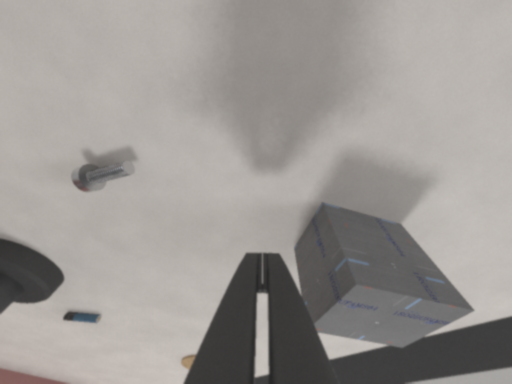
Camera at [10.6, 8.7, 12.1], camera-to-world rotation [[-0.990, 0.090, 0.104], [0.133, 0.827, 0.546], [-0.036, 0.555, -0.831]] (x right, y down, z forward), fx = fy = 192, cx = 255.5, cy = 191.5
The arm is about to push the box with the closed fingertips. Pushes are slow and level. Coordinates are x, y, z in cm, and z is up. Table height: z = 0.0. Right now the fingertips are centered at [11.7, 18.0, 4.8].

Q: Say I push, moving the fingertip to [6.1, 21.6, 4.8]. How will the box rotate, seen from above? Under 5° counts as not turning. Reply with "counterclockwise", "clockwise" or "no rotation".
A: no rotation

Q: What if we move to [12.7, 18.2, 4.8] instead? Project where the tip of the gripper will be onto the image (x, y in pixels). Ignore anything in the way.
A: [246, 257]
